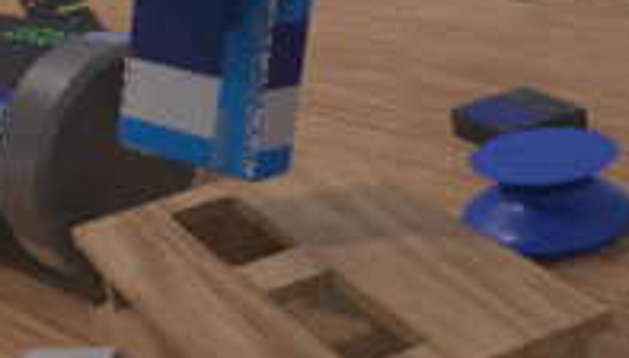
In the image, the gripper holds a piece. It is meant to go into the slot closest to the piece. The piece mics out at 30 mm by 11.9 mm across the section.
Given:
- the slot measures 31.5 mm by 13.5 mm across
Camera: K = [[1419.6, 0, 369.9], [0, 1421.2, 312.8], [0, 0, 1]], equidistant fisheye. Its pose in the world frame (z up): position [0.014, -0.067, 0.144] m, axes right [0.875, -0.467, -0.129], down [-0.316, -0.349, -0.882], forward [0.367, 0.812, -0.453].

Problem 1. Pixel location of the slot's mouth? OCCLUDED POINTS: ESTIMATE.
(231, 229)

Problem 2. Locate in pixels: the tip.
(202, 158)

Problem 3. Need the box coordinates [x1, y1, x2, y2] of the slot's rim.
[165, 193, 303, 269]

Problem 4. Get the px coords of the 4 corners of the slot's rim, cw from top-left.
(165, 214), (231, 193), (303, 245), (231, 269)

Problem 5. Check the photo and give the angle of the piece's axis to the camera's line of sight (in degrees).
76°

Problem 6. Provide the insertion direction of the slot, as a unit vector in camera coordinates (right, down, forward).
[0.13, 0.88, 0.45]

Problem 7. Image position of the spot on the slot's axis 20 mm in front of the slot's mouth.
(212, 123)

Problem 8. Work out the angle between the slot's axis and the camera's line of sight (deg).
67°

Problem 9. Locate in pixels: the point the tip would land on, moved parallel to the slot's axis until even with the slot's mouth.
(216, 234)

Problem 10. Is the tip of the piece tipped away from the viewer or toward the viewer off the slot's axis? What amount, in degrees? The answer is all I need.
toward, 5°

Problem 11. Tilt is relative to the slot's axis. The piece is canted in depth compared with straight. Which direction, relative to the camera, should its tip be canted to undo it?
Away from the camera

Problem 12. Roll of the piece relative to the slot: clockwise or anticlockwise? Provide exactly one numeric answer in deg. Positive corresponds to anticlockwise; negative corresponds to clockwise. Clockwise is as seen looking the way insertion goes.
34

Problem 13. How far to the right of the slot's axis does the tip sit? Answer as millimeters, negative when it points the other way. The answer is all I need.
-2.8

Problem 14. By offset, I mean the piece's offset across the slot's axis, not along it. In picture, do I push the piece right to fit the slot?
Yes

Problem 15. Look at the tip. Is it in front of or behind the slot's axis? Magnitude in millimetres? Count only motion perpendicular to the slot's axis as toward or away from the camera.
in front, 1.0 mm

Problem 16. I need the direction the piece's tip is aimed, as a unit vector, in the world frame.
[-0.30, 0.02, -0.95]

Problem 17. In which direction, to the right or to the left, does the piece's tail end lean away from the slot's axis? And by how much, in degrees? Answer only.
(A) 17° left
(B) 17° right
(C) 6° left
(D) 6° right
B

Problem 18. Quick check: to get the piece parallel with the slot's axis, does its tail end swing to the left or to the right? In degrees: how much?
left, 17°

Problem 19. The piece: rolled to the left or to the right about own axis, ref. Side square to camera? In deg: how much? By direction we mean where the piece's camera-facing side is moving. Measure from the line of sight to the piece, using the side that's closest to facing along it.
left, 33°

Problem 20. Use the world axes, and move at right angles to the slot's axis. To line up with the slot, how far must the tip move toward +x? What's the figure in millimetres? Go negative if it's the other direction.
2.9

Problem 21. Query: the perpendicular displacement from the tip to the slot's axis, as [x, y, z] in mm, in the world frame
[2.9, 0.1, 0.0]

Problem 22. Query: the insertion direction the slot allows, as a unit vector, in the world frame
[0.00, 0.00, -1.00]
